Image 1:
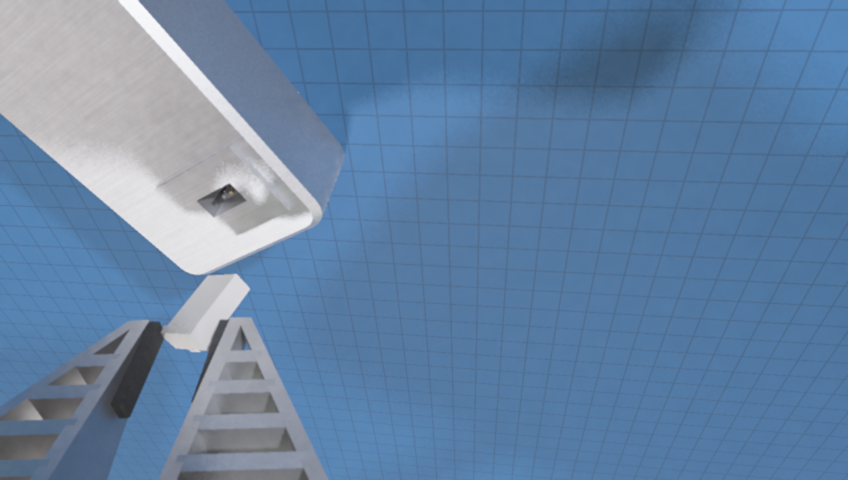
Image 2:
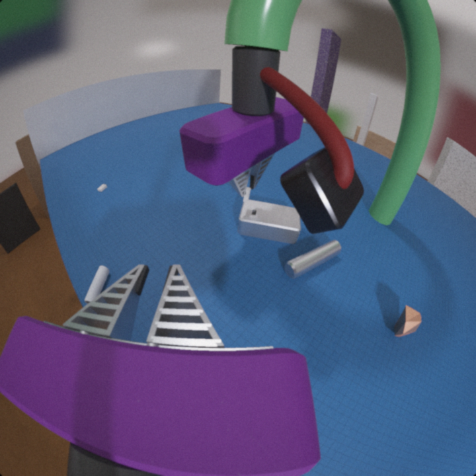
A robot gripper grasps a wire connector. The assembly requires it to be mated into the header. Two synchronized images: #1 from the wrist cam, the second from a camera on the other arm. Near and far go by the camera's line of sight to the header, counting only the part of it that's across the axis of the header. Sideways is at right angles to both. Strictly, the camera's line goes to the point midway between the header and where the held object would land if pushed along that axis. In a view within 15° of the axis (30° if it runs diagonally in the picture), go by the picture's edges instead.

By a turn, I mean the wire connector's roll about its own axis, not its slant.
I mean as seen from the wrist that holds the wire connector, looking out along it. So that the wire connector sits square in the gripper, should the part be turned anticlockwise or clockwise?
clockwise
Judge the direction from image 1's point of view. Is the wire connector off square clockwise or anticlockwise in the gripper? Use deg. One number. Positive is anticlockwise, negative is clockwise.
29
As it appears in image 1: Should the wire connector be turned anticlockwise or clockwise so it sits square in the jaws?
clockwise
